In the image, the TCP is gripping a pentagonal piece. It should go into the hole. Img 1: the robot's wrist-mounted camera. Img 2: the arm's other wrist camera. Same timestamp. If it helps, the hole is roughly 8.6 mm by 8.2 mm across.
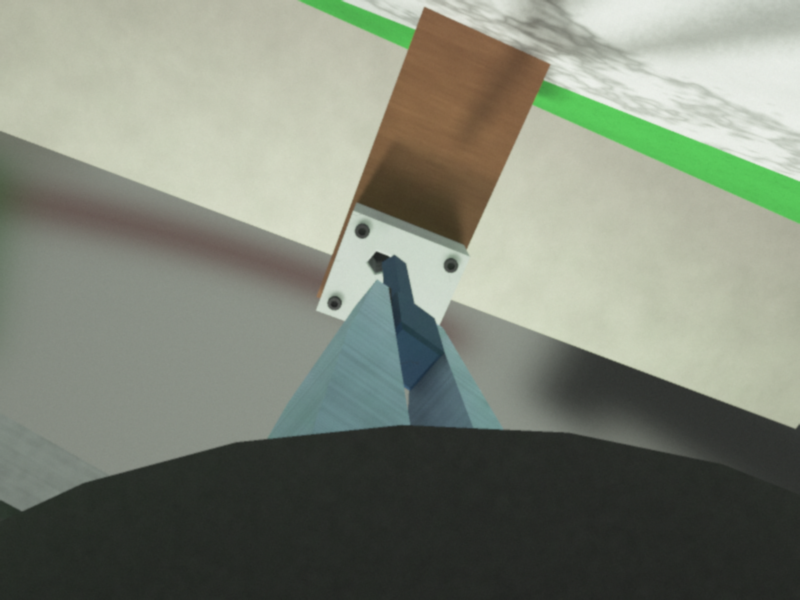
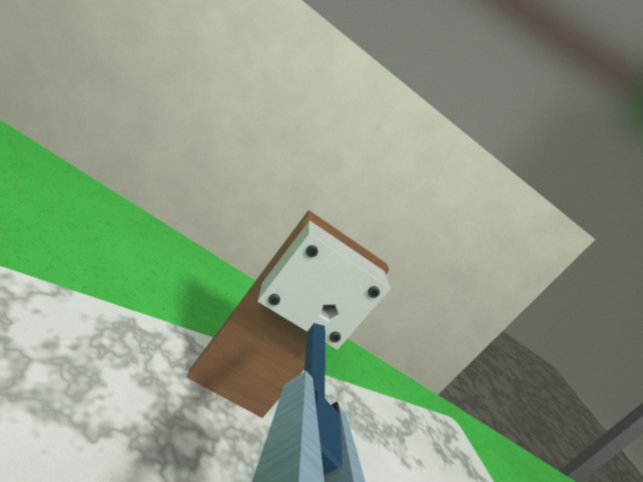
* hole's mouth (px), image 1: (379, 262)
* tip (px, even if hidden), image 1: (393, 266)
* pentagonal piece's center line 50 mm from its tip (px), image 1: (401, 322)
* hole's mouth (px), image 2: (329, 312)
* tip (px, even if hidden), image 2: (317, 330)
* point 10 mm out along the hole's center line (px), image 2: (330, 324)
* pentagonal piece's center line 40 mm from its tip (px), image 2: (314, 391)
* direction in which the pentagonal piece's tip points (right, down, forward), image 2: [0.01, -0.34, 0.94]
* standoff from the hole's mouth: 13.3 mm
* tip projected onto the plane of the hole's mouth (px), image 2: (316, 314)
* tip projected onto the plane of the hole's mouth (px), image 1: (393, 256)
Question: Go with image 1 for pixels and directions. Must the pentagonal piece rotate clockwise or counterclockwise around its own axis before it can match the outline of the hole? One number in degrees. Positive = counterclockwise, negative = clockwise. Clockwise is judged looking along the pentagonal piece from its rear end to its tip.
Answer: 17
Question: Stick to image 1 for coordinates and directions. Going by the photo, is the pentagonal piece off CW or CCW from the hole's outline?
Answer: It's off 17° CW.
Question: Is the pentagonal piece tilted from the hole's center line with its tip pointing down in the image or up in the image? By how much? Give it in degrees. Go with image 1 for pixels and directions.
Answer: up, 1°
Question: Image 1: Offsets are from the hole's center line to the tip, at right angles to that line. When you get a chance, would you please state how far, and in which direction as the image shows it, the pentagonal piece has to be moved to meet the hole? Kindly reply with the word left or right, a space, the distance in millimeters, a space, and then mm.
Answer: left 5.3 mm
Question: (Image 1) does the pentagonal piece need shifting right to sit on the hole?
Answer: no
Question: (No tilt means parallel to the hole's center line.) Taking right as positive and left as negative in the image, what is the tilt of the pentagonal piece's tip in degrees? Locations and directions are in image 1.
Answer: -2°
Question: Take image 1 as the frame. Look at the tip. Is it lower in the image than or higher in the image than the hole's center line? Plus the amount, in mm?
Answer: higher, 2.4 mm
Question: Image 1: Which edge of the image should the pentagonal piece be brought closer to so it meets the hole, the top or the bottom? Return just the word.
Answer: bottom
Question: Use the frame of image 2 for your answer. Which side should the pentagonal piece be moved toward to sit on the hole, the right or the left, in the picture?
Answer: right
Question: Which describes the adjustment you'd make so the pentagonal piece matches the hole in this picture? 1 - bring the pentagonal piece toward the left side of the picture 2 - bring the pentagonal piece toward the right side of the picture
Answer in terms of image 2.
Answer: 2
